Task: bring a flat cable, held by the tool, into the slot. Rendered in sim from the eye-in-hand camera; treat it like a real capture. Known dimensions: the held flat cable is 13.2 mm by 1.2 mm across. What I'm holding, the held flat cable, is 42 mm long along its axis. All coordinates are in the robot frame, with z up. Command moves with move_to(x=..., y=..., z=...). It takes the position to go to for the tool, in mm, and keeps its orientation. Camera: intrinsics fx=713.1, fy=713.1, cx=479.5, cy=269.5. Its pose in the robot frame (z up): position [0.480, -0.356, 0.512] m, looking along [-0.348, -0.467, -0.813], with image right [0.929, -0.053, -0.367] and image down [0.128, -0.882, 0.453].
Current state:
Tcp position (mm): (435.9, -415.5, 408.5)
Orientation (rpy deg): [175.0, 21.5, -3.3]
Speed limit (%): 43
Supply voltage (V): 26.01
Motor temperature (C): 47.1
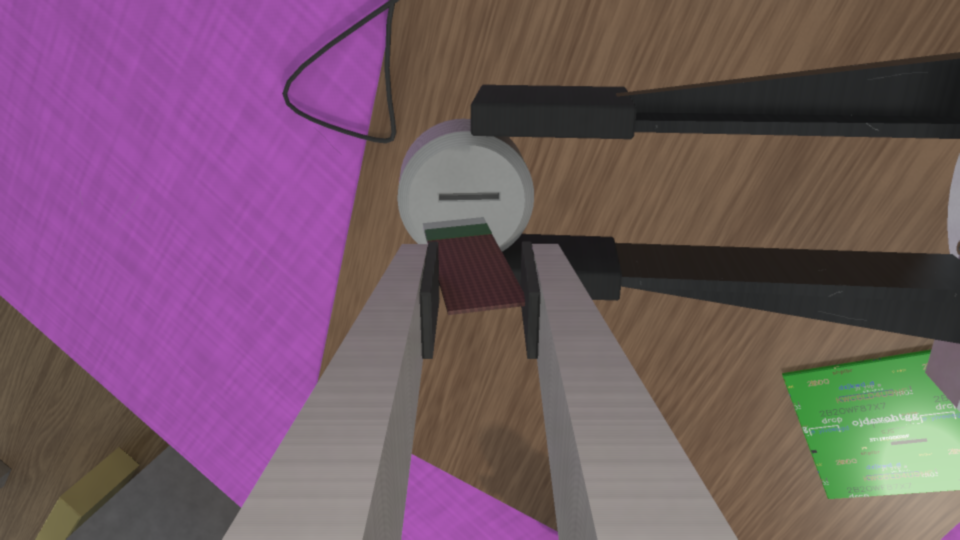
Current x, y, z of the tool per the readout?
(435.9, -415.5, 408.5)

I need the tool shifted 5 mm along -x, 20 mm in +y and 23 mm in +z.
move_to(x=430.9, y=-395.5, z=431.5)

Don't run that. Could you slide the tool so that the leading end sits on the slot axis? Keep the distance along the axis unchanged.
move_to(x=439.6, y=-413.3, z=406.6)
